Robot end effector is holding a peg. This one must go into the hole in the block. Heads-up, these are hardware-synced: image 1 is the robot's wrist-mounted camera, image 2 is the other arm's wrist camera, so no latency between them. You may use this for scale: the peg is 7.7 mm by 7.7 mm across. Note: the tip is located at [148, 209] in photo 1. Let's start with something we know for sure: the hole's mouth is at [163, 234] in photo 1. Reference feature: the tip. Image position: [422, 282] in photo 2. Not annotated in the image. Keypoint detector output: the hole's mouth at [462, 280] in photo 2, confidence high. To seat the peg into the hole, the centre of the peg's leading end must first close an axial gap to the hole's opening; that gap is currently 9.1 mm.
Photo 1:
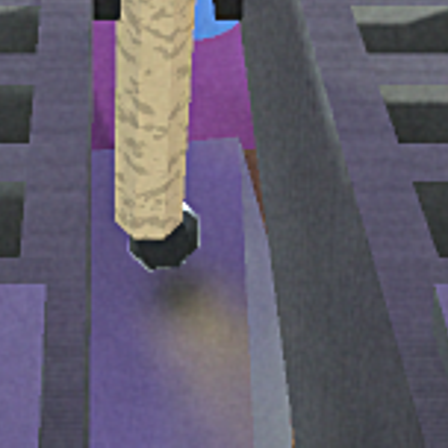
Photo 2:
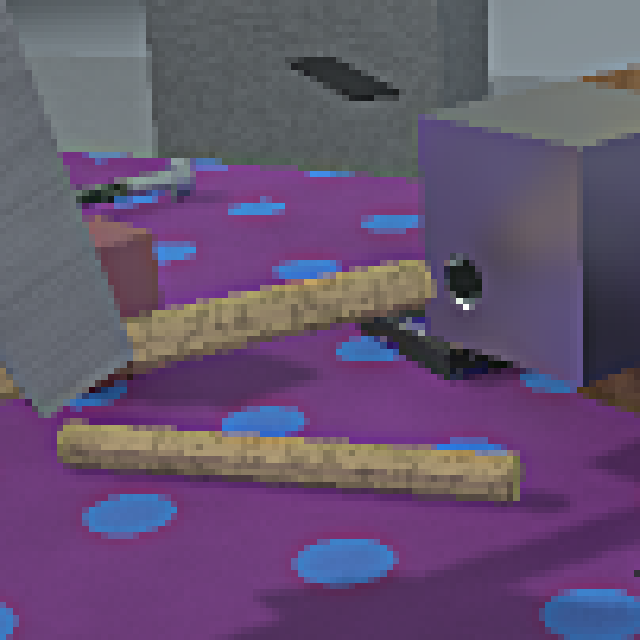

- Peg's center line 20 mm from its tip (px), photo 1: [151, 110]
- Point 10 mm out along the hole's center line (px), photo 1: [147, 188]
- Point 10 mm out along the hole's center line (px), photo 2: [418, 295]
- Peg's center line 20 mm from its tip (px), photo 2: [314, 304]
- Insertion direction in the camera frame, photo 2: [0.74, -0.32, 0.60]
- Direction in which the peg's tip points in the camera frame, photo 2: [0.86, -0.24, 0.45]
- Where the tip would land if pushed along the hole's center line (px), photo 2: [462, 269]
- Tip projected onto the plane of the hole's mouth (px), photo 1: [162, 250]

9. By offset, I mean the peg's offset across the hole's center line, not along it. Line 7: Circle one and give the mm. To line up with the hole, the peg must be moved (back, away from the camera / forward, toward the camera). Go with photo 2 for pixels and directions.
Back, away from the camera, 0.9 mm

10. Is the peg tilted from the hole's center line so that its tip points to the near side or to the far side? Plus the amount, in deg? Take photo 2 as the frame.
11 degrees to the near side

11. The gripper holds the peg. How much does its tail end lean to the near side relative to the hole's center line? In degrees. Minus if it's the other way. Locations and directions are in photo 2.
-11

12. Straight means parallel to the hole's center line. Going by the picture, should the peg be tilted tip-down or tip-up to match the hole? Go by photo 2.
tip-up
